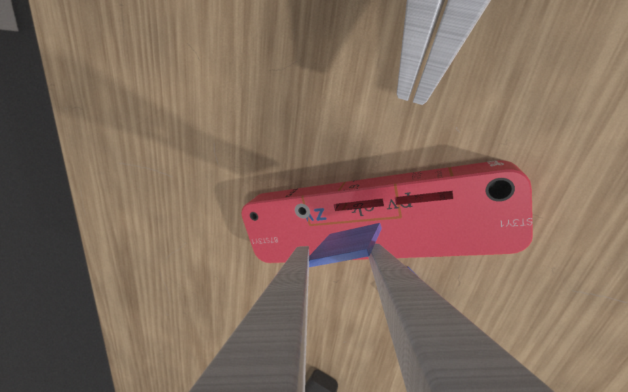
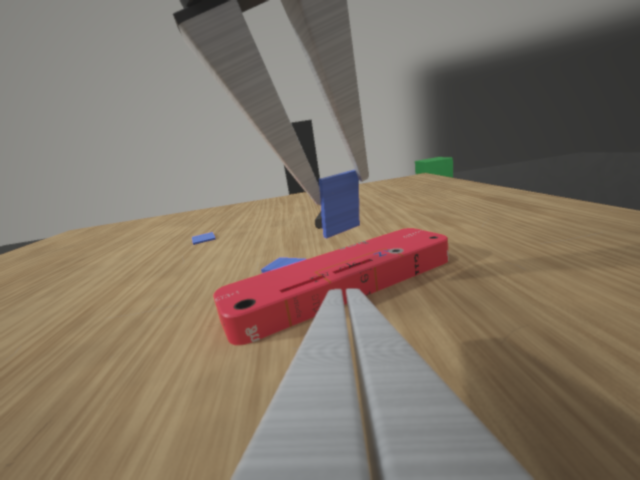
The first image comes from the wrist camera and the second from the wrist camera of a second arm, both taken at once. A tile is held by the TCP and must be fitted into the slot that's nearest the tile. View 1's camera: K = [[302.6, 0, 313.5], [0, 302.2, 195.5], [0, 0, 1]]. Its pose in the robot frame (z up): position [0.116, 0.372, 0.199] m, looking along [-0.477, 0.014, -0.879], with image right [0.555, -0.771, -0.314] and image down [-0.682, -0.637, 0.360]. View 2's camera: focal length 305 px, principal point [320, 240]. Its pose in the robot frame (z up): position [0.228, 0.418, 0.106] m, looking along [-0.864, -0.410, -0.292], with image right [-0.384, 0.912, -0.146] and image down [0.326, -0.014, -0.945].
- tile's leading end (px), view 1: [354, 231]
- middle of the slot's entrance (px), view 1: [358, 205]
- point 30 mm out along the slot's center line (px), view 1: [348, 225]
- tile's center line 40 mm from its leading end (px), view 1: [336, 258]
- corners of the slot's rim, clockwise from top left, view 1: [333, 203], [382, 198], [384, 206], [335, 211]
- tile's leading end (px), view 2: [342, 231]
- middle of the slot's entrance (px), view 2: [352, 266]
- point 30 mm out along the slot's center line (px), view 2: [348, 226]
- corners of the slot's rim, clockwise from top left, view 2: [331, 271], [369, 258], [373, 260], [335, 274]
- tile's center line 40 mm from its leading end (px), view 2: [339, 175]
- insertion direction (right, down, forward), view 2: [0.15, 0.95, 0.29]
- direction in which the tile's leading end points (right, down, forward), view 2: [0.08, 0.90, 0.44]
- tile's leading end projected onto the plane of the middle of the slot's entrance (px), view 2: [346, 264]
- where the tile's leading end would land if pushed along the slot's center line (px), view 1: [362, 213]

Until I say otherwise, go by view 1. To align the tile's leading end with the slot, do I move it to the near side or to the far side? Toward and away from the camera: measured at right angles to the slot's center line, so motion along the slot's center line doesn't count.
near side

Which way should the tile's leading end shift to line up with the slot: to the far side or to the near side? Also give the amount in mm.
near side, 4 mm

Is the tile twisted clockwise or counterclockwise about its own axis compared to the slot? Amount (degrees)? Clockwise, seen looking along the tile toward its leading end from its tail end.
counterclockwise, 8 deg

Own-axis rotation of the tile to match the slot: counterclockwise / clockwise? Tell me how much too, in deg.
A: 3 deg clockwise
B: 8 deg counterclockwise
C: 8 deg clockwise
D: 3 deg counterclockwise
C

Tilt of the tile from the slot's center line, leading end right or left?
right

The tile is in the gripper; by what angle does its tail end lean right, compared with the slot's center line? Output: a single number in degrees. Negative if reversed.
-5

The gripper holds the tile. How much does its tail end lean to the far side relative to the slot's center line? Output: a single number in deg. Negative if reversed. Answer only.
-8

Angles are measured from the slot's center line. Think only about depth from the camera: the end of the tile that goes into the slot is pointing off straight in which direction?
Away from the camera

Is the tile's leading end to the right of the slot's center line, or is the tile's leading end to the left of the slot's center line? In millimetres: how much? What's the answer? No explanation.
right, 5 mm

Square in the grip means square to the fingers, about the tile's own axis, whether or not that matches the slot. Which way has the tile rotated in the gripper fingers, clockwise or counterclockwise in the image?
Counterclockwise

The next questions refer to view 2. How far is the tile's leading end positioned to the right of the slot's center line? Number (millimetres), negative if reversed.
-4

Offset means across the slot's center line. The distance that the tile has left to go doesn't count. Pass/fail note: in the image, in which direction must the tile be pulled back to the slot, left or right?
Right
